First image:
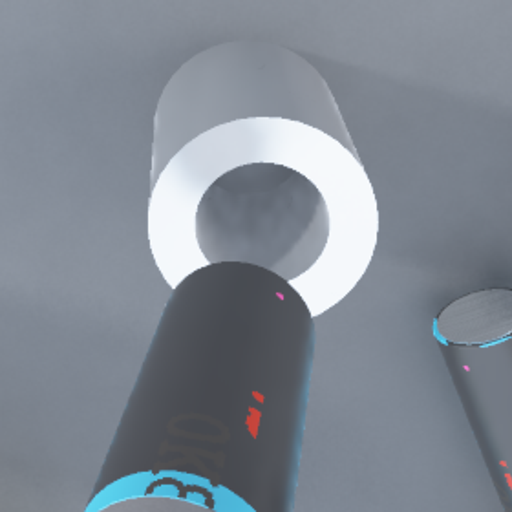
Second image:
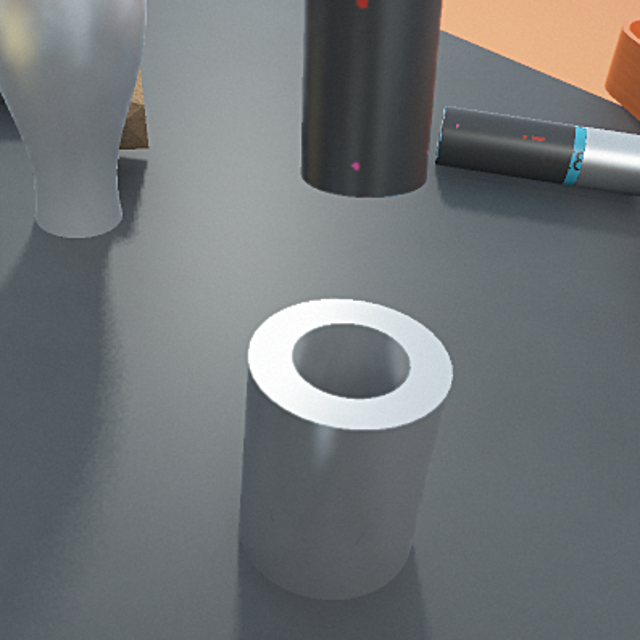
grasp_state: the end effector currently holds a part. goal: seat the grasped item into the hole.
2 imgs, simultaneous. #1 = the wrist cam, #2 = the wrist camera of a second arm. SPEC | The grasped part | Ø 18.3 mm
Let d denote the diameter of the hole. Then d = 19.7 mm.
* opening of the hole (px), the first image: (262, 225)
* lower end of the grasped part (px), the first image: (238, 329)
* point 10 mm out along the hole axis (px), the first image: (267, 255)
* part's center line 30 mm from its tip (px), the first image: (197, 486)
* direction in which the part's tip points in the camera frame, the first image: [0.24, -0.27, 0.93]
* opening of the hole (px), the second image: (350, 359)
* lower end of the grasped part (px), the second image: (363, 178)
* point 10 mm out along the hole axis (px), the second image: (358, 309)
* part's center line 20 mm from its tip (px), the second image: (371, 34)
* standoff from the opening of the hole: 30.4 mm
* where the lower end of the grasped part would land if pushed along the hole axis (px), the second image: (340, 340)
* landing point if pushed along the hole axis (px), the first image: (228, 224)
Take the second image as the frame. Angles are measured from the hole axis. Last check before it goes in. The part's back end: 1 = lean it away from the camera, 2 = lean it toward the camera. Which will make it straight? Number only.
2
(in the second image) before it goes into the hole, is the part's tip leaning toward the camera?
yes
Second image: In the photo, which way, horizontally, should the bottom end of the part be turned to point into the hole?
Left
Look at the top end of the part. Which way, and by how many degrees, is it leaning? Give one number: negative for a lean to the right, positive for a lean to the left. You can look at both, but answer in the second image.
+5°
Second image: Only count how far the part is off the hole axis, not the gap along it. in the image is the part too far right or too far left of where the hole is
too far left
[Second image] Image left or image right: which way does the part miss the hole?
Image left
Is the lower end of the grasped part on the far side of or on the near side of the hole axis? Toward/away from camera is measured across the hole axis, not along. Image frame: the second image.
far side
